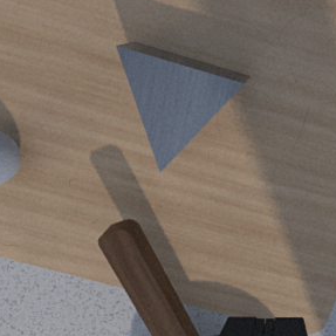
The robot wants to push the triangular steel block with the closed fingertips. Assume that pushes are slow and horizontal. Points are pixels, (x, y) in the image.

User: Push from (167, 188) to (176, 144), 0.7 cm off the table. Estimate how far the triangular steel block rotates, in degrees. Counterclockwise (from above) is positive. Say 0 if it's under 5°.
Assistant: 0
